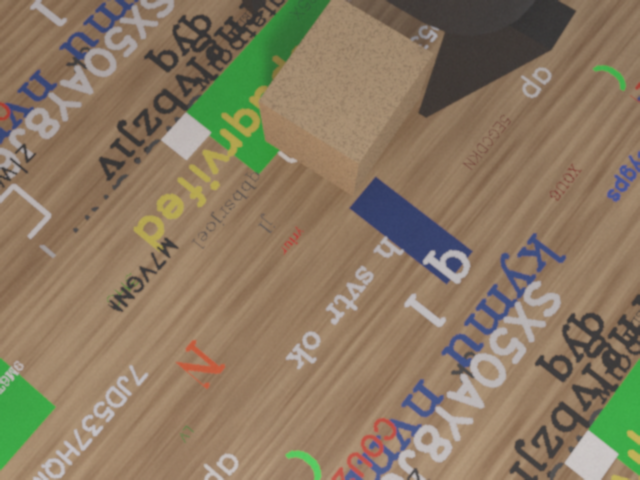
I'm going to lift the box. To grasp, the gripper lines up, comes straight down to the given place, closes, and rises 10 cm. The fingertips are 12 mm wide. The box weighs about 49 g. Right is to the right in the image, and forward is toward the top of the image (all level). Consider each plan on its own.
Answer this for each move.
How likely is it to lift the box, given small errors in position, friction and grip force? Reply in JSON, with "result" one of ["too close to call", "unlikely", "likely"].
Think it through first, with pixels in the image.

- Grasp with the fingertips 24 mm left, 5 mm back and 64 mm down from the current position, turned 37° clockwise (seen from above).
Open fingertips: (263, 51) and (317, 195)
Their height above the table: 33 mm
Way in: clear.
The fingers overlap it by 21 mm from their tips.
They meet a corner or a slope.
That's too steep for friction to hold.
Answer: {"result": "unlikely"}

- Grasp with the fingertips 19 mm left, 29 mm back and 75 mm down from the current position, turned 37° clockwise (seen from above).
Open fingertips: (274, 104) and (327, 248)
Their height above the table: 22 mm
Way in: a finger hits the box at (276, 76).
Answer: {"result": "unlikely"}
